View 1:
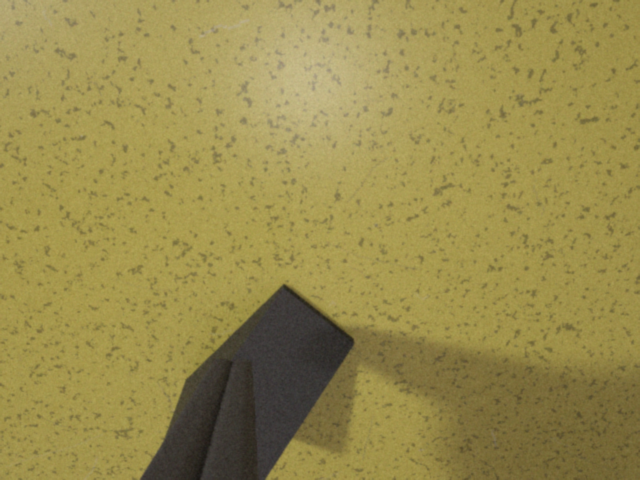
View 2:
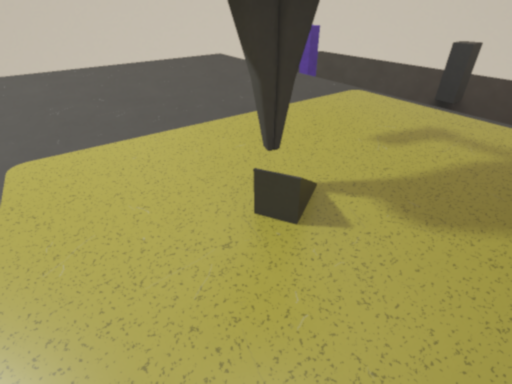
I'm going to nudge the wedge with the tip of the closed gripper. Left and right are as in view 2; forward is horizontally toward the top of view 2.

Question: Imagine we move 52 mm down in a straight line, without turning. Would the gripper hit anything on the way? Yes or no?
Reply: Yes
